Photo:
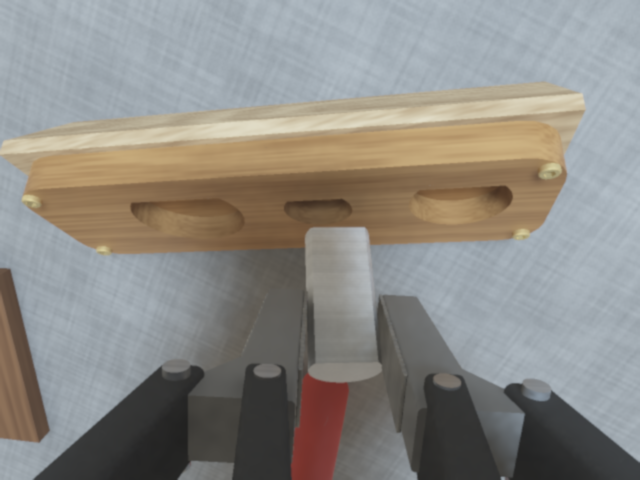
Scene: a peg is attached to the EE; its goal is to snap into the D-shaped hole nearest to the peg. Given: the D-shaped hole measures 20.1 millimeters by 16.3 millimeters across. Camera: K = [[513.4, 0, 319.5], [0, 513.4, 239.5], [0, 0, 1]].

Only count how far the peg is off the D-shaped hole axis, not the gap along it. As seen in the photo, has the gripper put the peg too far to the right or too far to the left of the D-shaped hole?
It has put it too far to the right.

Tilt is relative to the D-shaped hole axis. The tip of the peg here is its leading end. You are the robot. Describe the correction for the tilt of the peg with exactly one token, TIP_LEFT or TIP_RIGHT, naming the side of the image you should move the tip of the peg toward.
TIP_RIGHT

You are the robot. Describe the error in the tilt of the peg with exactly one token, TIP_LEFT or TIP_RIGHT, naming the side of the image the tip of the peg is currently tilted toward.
TIP_LEFT

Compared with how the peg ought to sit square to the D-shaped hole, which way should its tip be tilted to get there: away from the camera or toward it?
Toward it

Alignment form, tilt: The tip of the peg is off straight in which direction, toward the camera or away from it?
The tip is off straight by 10.2° away from the camera.

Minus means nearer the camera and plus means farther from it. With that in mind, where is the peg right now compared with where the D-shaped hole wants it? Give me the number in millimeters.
-4.3 mm

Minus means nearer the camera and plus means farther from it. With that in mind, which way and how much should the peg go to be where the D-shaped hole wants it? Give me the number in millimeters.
+4.3 mm

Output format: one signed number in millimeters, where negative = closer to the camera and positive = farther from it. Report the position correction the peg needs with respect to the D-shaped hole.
4.3

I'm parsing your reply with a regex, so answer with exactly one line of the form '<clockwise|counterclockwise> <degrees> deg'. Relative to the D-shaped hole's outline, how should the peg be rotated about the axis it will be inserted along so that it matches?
counterclockwise 12.0 deg
